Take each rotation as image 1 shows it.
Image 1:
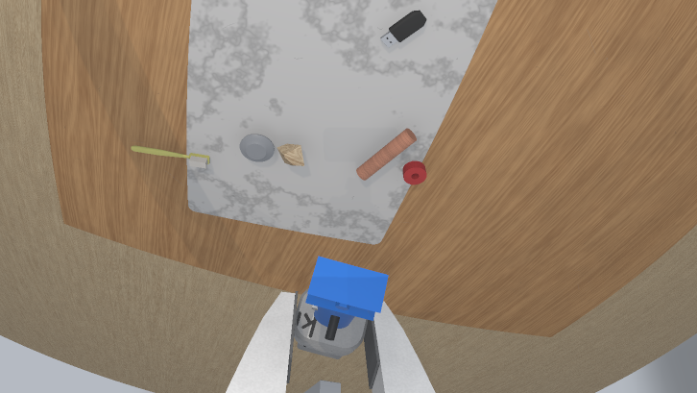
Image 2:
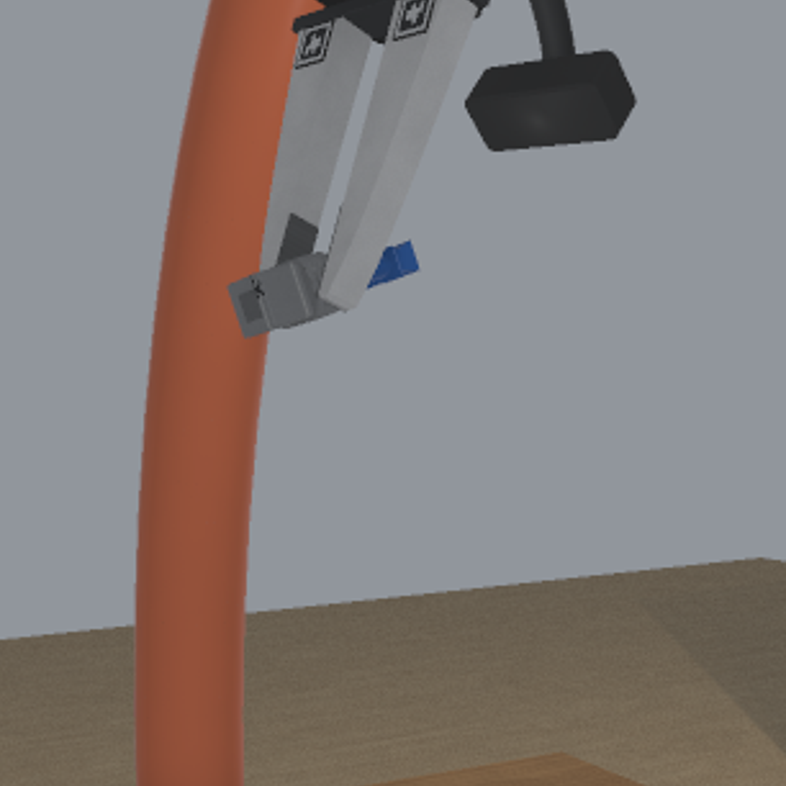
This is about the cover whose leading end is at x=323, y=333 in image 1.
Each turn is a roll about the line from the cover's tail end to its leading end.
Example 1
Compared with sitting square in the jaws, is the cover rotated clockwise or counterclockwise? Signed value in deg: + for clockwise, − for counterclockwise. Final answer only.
11
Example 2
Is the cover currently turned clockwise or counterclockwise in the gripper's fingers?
Clockwise
